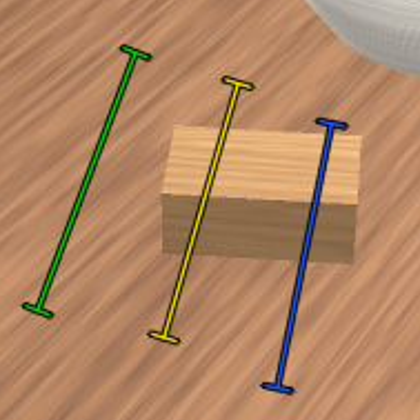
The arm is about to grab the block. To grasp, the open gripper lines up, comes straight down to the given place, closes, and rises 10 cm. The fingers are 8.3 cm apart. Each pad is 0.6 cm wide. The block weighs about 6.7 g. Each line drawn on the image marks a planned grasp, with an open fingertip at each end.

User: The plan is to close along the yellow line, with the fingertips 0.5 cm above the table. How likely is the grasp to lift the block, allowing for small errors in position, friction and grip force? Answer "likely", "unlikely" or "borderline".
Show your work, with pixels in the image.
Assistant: Open fingertips: (163, 337) and (238, 83)
Way in: clear.
The fingers overlap it by 0.9 cm from their tips.
Width at the pads: 2.2 cm
Once gripped, the pads press on it head-on.
Weight: about 6.7 g
Center of mass: (262, 194), 1.1 cm horizontally from the middle of where it's gripped
The pads can hold that.
Answer: likely
